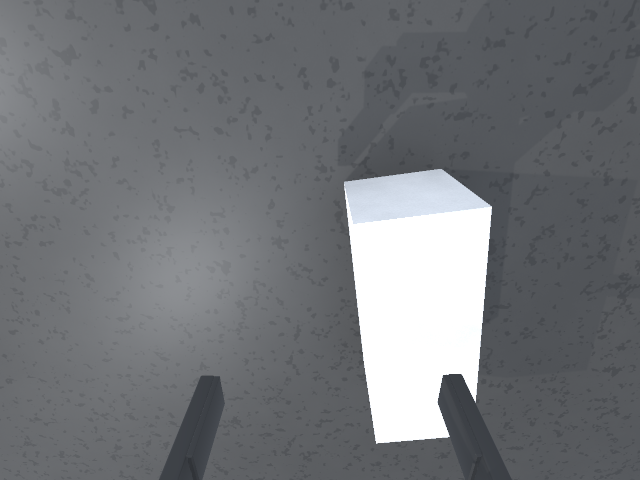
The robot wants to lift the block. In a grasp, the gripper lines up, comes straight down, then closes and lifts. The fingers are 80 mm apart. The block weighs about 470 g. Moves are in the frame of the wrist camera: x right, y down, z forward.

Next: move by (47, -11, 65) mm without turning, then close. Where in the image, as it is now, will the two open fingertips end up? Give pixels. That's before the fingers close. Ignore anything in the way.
(340, 319) and (482, 318)

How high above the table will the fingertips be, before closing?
41 mm

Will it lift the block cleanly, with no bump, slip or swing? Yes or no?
Yes

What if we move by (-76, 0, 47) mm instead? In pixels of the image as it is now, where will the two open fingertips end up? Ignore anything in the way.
(99, 348) and (256, 347)
